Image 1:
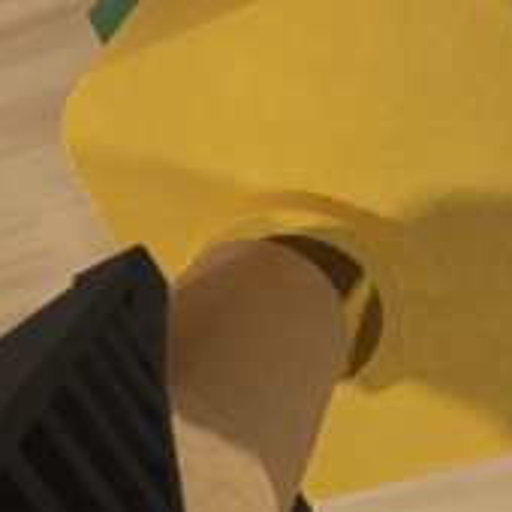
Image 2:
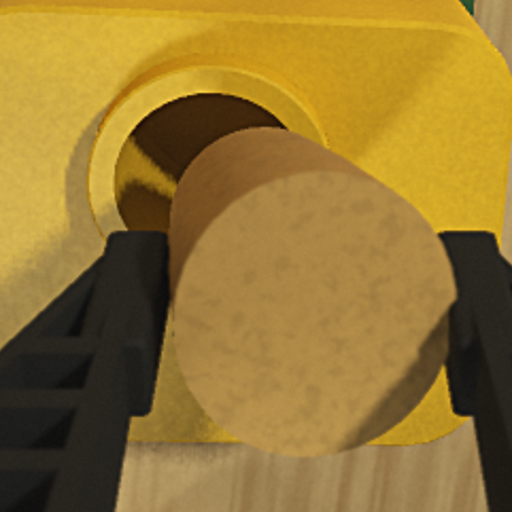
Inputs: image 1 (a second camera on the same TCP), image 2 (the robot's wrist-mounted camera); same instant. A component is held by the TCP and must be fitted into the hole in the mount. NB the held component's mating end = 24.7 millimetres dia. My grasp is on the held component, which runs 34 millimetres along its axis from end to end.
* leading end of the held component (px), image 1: (261, 319)
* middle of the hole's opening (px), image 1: (290, 316)
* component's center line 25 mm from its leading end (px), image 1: (187, 436)
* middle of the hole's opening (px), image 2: (210, 184)
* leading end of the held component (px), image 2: (261, 218)
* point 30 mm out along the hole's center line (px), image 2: (201, 301)
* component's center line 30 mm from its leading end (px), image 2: (308, 298)
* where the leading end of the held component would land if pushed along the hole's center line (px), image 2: (260, 184)
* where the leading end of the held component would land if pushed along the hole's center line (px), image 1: (269, 277)
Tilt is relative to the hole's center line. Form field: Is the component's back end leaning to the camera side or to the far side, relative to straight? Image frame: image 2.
The back end leans 11° to the camera side.
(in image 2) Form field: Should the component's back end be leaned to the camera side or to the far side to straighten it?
The back end should be leaned 11° to the far side.
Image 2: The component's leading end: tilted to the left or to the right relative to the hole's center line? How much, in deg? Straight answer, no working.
left, 7°
